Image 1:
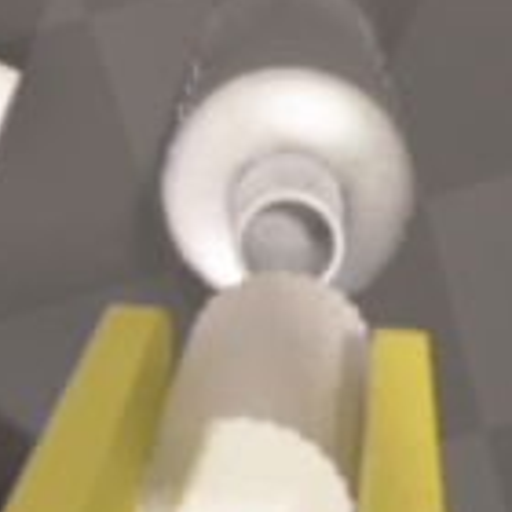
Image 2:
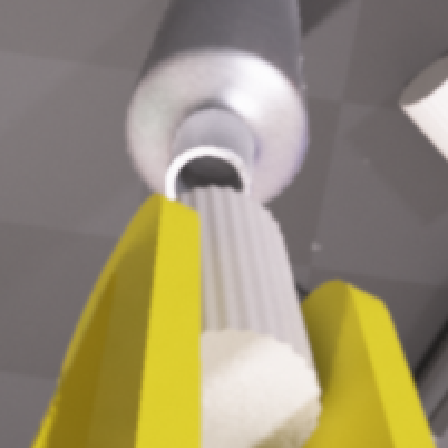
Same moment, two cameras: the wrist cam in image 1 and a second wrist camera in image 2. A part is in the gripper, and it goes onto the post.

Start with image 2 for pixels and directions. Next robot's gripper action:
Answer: Swing the part's rear end 6° left, pivoting on its leading end. Move the part 1 mm left and 3 mm farther from the camera. Then slide it straight on.

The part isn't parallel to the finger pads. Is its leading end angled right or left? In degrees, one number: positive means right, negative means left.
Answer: -2

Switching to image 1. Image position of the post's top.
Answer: [288, 245]

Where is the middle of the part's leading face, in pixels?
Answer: [281, 357]

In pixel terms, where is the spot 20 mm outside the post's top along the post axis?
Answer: [288, 315]

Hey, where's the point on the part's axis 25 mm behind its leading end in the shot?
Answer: [246, 498]

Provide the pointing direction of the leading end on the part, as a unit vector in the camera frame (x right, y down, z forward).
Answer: [0.09, -0.47, 0.88]

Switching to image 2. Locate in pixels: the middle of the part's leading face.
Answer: [211, 252]

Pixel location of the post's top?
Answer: [208, 186]

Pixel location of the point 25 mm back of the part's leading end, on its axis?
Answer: [225, 389]

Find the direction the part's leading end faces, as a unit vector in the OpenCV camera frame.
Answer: [-0.05, -0.34, 0.94]

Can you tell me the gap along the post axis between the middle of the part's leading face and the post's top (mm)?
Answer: 22 mm

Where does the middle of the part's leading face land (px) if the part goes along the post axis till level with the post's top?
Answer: [221, 170]

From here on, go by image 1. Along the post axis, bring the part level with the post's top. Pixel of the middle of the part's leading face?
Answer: [282, 274]

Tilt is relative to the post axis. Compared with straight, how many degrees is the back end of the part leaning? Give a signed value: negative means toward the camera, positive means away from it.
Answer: +3°

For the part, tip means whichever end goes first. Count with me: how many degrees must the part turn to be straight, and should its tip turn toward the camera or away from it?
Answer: 3 degrees, away from the camera.
